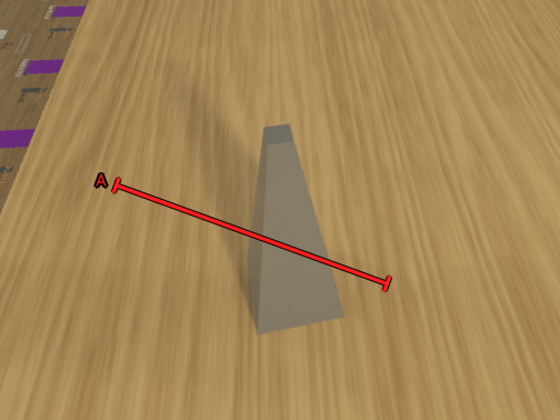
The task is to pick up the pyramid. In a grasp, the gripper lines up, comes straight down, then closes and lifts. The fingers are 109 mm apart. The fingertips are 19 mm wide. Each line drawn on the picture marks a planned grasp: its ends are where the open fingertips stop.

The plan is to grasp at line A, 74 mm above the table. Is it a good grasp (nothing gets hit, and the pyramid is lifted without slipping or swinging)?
No.
